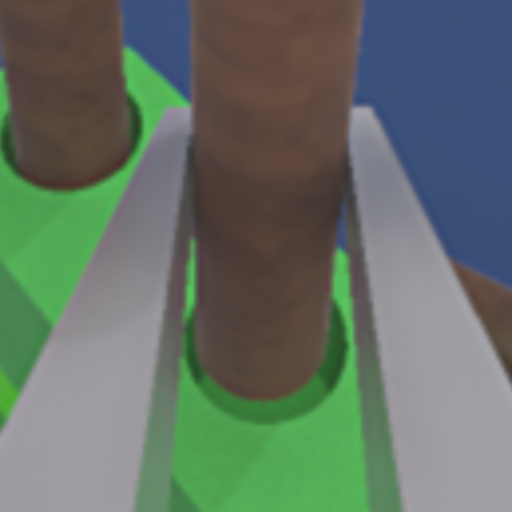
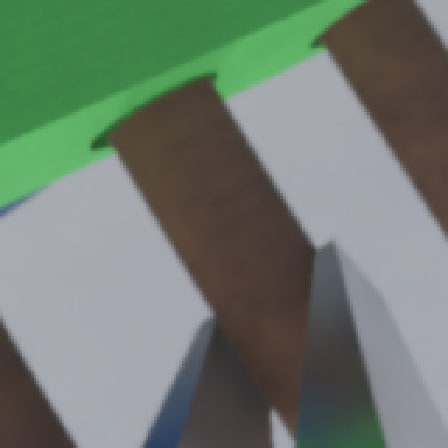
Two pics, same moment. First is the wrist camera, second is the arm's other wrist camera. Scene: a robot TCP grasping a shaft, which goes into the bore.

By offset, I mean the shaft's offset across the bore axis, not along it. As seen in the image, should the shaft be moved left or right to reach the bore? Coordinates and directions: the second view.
Left

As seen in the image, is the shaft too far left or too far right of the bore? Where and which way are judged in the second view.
Too far right

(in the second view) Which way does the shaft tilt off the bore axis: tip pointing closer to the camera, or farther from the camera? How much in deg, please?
0°
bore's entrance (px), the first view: (266, 338)
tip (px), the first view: (261, 333)
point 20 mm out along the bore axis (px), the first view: (270, 254)
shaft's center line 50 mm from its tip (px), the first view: (271, 95)
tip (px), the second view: (160, 110)
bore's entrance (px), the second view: (154, 112)
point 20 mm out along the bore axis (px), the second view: (225, 230)
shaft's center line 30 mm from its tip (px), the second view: (268, 287)
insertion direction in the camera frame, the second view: [-0.53, -0.82, 0.22]
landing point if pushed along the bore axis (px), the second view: (159, 109)
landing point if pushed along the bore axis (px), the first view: (261, 334)
